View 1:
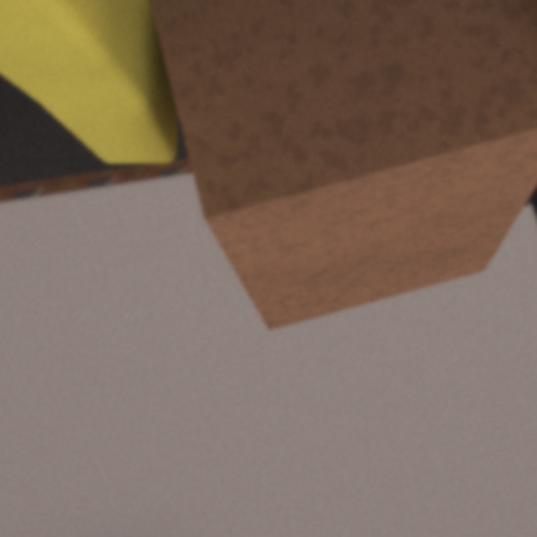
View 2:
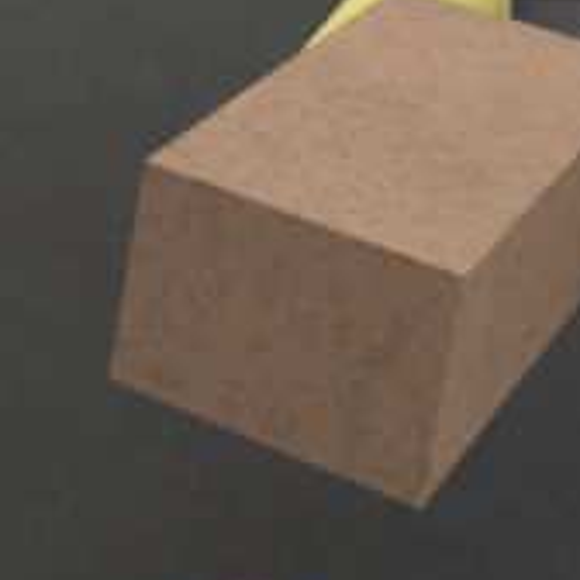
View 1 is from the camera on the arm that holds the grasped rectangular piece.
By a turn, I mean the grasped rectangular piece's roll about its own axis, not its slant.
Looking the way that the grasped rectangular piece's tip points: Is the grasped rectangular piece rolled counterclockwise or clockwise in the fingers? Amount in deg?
counterclockwise, 16°
